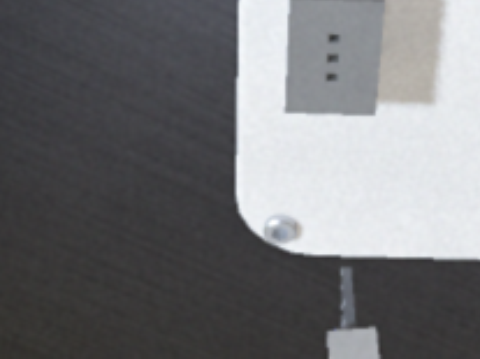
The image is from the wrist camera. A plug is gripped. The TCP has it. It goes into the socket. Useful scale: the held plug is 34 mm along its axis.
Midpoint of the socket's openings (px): (333, 59)
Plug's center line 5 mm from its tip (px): (350, 343)
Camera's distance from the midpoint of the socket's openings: 12.2 cm
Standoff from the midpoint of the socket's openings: 29.0 mm
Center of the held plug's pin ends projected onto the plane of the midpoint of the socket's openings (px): (345, 69)
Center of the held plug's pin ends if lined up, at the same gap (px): (330, 283)
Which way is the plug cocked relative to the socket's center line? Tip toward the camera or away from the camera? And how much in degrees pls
Away, 4 degrees
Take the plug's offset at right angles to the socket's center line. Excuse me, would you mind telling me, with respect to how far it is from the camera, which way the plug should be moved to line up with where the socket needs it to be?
Nearer the camera
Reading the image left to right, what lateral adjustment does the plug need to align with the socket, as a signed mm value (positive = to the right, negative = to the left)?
-1.3 mm
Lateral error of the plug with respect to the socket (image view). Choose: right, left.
Right
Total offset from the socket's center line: 1.9 mm
